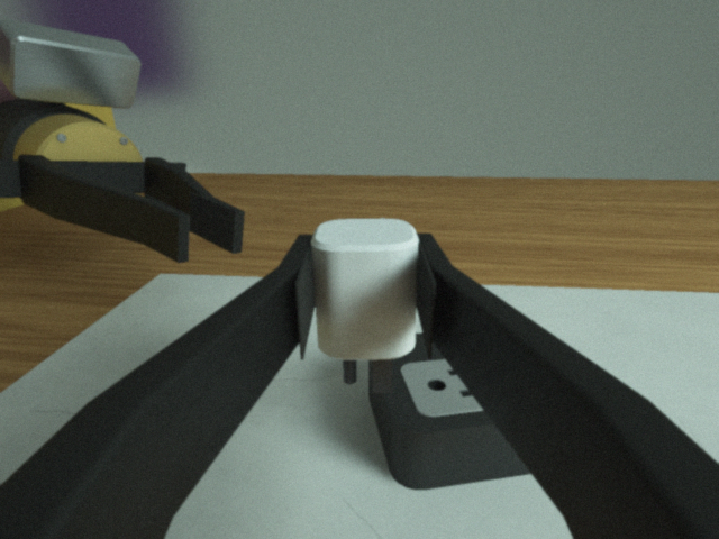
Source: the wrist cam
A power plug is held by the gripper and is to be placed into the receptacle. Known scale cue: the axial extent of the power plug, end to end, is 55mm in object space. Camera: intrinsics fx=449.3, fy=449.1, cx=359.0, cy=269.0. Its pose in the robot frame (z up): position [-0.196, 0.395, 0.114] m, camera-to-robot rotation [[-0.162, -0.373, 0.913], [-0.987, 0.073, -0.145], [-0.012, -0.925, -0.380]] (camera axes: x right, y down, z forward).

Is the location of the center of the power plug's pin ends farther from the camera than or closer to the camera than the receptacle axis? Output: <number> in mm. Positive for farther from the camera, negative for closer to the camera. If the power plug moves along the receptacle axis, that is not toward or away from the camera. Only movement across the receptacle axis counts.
-10.7
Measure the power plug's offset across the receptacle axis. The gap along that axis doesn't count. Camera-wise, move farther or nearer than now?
Farther
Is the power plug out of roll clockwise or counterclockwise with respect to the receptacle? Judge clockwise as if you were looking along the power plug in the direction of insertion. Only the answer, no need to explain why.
Clockwise
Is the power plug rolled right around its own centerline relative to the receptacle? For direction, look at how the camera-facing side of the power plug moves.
No
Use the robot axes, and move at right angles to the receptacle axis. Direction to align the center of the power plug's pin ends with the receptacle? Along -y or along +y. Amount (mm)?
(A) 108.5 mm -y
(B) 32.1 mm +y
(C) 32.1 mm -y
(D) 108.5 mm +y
C
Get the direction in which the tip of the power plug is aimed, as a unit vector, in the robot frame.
[0.00, -0.01, -1.00]
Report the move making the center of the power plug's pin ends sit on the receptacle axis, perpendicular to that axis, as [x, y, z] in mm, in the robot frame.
[1.6, -32.1, 0.0]
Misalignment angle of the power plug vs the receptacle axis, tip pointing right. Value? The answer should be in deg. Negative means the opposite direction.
0
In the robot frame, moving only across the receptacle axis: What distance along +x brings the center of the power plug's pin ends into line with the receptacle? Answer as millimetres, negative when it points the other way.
1.6
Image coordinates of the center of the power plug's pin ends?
[366, 381]
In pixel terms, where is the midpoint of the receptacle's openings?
[452, 383]
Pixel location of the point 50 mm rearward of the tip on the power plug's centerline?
[364, 246]
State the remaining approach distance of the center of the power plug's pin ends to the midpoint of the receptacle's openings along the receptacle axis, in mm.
6.4 mm
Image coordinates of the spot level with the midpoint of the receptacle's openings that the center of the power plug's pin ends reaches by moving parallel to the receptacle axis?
[367, 395]
